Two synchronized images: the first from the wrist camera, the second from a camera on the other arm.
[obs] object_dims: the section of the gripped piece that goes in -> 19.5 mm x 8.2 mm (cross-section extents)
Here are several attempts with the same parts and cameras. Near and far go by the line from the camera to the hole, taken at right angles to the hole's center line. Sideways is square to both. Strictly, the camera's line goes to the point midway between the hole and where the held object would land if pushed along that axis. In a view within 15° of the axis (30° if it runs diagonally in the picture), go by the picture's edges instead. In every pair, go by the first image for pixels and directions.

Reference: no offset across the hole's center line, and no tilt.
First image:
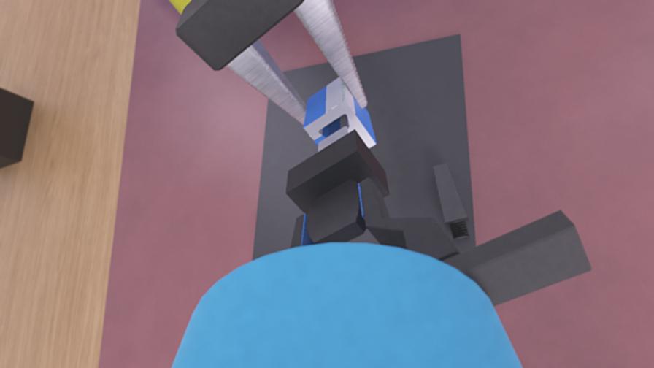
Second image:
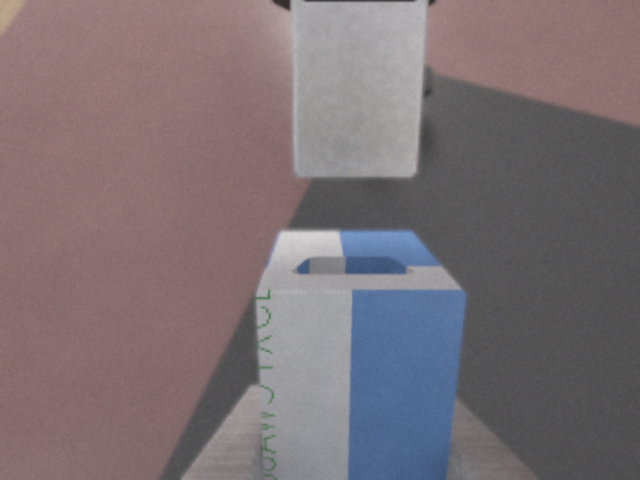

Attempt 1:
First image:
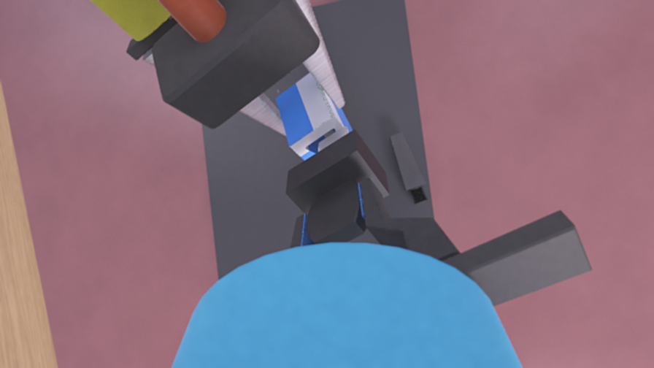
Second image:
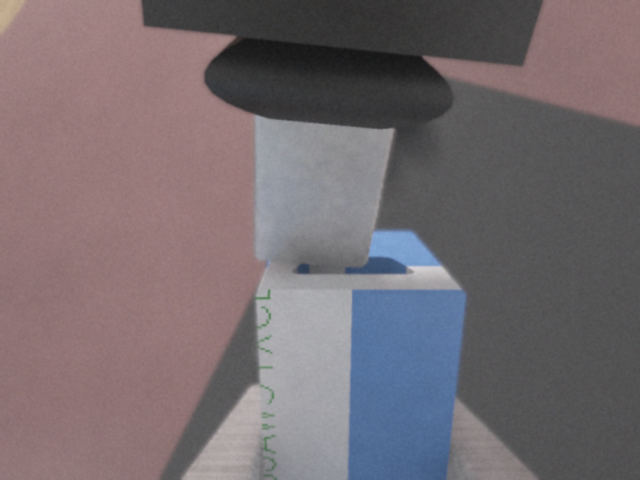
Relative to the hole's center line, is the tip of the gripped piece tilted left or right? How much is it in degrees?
10 deg right
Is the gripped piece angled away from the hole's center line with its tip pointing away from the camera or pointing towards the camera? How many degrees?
17 deg away
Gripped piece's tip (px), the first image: x=335, y=139

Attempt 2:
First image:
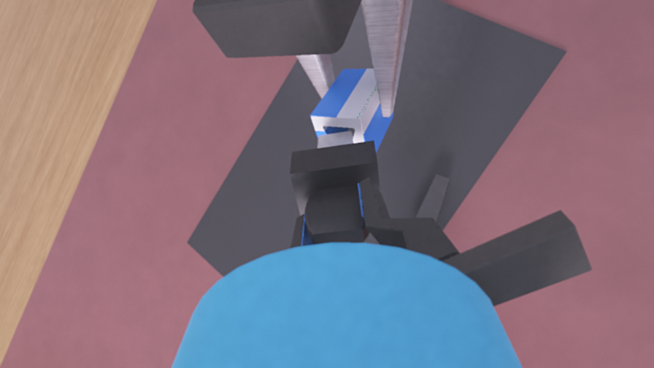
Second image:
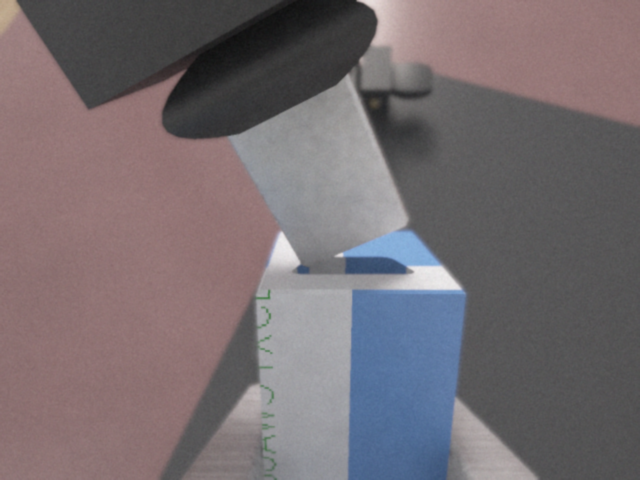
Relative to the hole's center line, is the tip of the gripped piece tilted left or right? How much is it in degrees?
14 deg left
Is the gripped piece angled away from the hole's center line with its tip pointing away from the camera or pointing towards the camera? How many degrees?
25 deg away
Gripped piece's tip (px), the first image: x=335, y=139

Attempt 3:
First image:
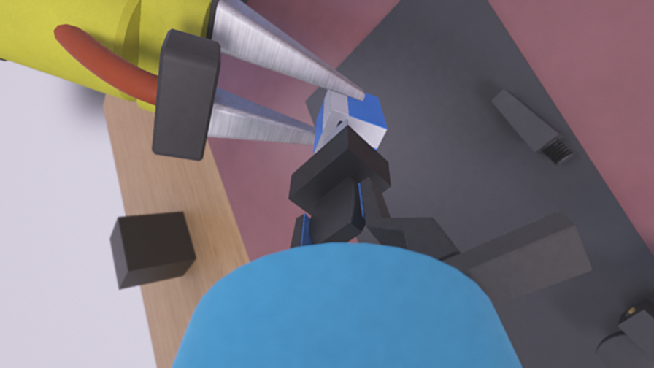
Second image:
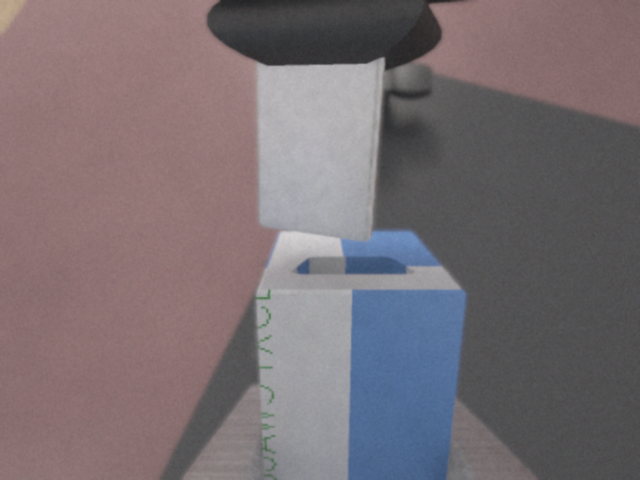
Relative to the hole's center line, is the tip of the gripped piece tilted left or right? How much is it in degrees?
1 deg right
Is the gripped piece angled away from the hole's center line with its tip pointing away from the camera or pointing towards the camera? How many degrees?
2 deg towards
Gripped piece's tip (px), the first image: x=339, y=133

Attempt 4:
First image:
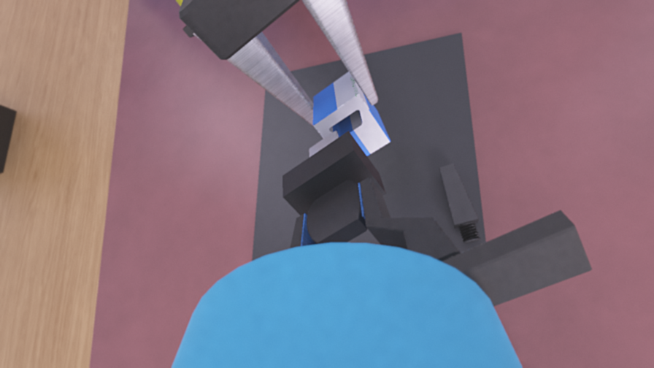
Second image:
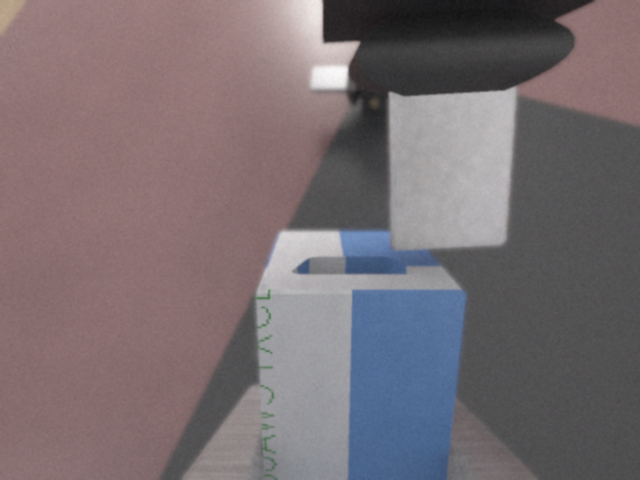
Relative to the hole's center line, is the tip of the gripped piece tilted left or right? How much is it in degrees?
3 deg left
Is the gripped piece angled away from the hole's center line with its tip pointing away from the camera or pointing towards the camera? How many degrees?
1 deg away
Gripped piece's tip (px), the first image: x=326, y=144

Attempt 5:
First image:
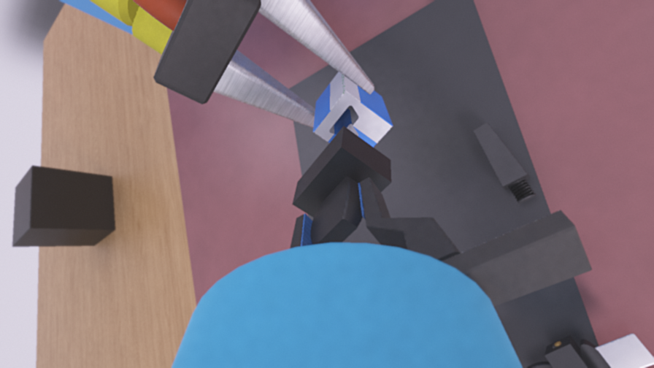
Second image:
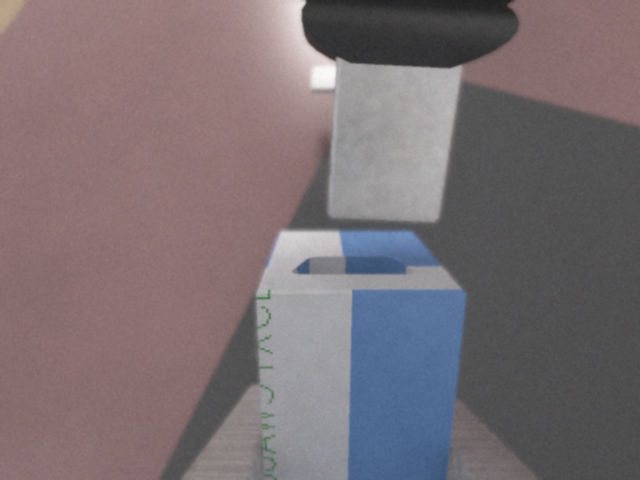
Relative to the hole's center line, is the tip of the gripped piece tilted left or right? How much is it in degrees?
5 deg right
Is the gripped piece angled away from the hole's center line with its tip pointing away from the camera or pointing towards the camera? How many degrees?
1 deg away
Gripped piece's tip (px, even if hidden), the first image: x=345, y=139
